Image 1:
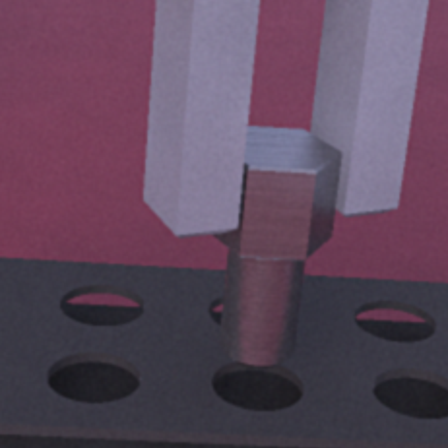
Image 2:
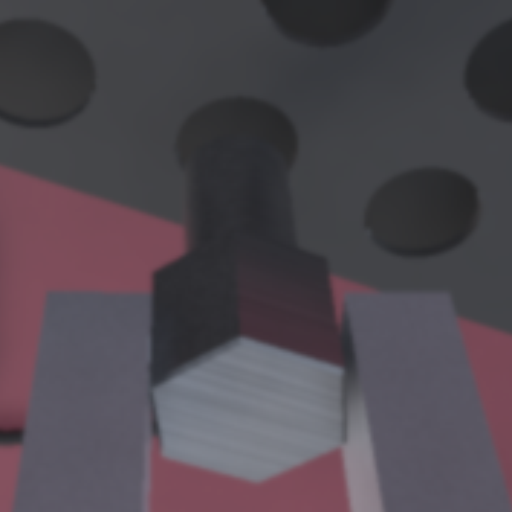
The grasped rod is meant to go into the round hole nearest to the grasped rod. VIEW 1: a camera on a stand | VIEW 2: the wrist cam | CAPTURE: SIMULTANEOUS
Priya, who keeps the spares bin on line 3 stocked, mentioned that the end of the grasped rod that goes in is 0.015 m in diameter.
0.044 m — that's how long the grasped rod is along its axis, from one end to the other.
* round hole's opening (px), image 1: (257, 385)
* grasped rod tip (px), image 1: (256, 354)
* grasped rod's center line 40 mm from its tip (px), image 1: (275, 167)
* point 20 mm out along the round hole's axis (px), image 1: (267, 296)
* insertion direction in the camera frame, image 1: [-0.09, 0.92, 0.37]
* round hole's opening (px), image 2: (236, 148)
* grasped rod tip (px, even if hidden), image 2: (235, 168)
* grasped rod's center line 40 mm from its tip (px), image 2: (248, 387)
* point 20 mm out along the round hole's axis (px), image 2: (242, 237)
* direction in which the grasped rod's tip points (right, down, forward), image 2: [0.00, -0.58, 0.81]
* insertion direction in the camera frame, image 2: [0.00, -0.58, 0.81]
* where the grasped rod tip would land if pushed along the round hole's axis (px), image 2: (234, 141)
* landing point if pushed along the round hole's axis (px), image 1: (253, 382)
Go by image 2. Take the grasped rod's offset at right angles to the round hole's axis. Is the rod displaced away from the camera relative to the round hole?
No
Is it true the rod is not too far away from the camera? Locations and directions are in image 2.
Yes
